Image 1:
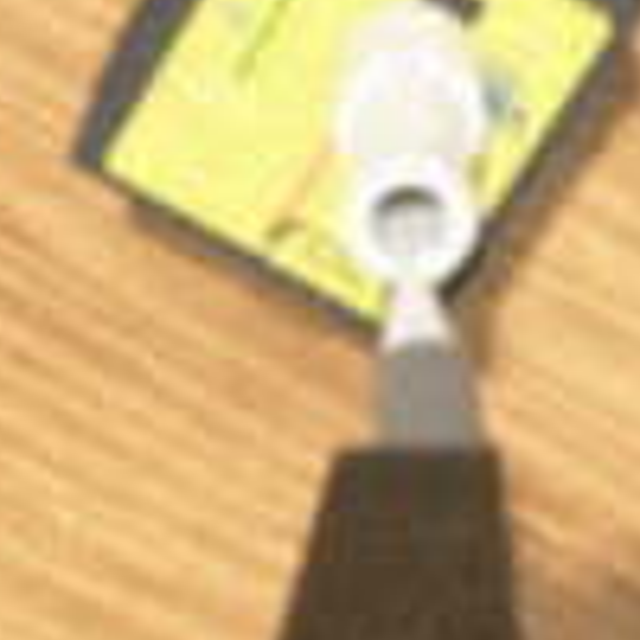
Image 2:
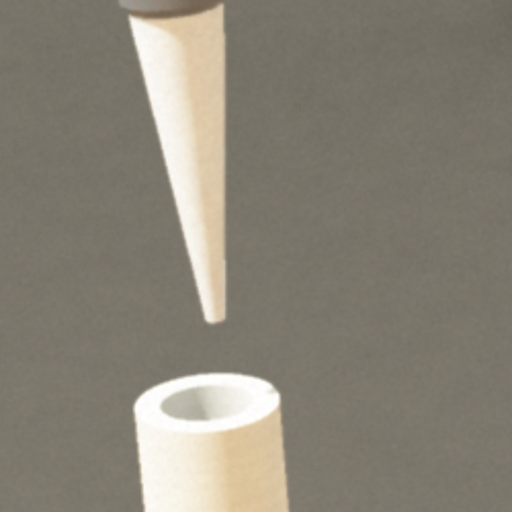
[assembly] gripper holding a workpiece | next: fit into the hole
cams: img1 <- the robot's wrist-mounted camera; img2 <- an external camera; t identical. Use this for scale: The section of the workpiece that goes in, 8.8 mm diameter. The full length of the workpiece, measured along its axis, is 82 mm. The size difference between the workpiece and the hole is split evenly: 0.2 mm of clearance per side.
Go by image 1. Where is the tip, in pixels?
(408, 264)

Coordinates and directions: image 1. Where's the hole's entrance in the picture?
(409, 221)

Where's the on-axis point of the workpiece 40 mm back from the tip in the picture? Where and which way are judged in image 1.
(428, 424)

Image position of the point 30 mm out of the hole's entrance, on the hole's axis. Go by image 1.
(408, 335)

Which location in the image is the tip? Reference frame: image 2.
(215, 319)

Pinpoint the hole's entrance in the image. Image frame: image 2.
(206, 402)

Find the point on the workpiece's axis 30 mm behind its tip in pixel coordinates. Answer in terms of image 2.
(177, 14)

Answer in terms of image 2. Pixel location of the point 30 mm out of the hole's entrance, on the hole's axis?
(179, 106)

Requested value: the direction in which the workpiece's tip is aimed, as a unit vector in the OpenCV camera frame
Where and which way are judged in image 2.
[0.13, 0.94, 0.31]

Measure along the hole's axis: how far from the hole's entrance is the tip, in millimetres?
8.5 mm

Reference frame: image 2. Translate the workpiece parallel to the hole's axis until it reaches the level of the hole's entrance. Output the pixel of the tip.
(223, 400)

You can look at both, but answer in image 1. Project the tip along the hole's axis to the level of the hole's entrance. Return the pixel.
(408, 234)

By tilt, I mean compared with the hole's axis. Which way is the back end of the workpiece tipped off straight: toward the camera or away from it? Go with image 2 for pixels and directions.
The back end is tipped away from the camera.

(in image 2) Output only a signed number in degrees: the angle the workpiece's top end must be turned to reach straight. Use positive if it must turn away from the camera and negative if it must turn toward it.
-2

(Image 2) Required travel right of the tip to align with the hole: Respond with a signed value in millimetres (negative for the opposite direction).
-1.6

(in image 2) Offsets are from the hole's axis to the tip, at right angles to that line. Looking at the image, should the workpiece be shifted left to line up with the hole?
Yes

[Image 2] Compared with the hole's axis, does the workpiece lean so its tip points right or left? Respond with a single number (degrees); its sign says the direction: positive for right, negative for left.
2

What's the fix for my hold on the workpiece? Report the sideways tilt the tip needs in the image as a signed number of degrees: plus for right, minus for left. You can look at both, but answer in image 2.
-2°
